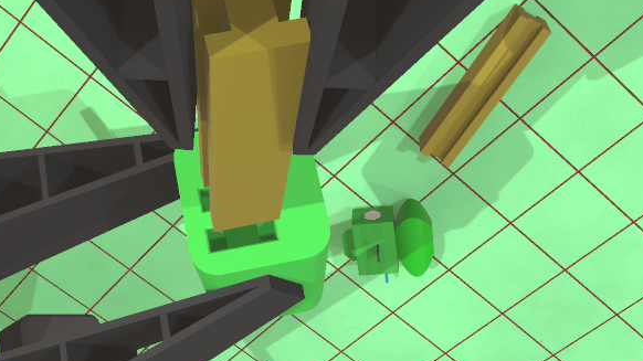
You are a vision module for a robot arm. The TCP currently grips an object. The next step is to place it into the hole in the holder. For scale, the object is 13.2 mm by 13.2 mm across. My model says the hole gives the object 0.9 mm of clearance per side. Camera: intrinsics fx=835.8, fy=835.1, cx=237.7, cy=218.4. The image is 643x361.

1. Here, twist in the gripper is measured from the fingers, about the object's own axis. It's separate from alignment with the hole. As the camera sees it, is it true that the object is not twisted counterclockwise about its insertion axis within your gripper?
No

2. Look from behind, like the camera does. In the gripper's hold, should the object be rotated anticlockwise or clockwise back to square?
It should be rotated clockwise by 15 degrees.

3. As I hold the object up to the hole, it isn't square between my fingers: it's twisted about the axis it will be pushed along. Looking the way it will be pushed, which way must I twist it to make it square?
Clockwise

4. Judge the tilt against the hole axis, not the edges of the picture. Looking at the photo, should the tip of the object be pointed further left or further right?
It should be pointed further right.

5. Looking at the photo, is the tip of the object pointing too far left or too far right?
It's pointing too far left.

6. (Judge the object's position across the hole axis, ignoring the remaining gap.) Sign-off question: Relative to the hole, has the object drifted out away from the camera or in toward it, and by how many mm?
In toward the camera, 3 mm

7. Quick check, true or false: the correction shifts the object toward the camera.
False

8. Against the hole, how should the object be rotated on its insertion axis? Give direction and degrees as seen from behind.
Clockwise 2°

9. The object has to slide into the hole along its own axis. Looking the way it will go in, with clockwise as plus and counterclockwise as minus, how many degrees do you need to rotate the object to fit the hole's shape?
+2°

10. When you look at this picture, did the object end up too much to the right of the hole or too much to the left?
right

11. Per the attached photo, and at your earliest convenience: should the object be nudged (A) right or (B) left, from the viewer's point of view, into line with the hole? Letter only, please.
B
